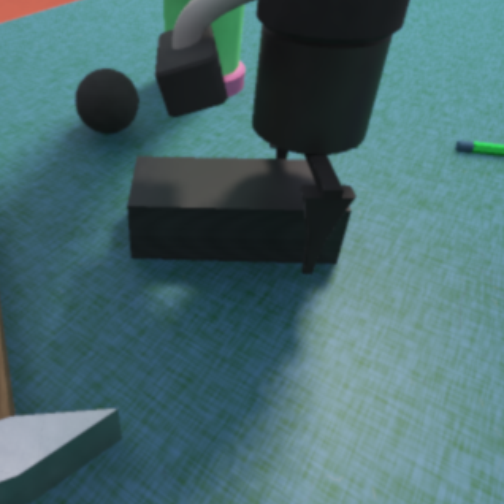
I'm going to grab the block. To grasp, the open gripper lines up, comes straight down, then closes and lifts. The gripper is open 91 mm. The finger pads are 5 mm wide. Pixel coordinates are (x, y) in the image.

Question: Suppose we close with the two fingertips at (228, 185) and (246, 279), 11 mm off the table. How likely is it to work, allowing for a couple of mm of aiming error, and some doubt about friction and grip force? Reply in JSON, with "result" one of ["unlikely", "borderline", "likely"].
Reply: {"result": "likely"}
